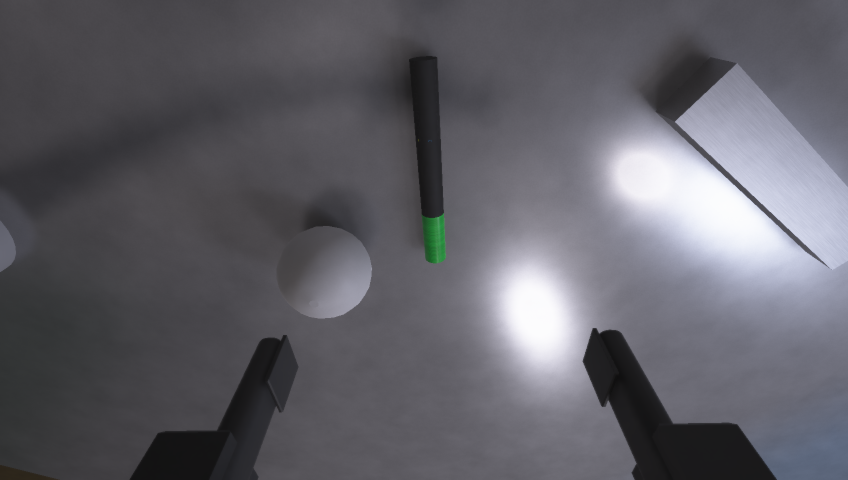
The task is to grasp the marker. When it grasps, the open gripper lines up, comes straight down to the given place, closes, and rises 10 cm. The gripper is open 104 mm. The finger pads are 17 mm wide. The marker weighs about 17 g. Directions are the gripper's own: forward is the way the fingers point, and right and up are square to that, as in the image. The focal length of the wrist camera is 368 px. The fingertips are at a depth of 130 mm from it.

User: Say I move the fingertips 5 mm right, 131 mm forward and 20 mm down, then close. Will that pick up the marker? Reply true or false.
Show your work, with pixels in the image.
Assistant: Open fingertips: [365, 214] and [518, 209]
Their height above the table: 20 mm
Way in: clear.
Between the pads: nothing. They close 4 mm short of it.
Answer: false

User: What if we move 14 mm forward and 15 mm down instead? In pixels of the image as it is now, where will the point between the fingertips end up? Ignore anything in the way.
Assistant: [438, 344]

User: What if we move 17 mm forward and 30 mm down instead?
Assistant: [438, 361]
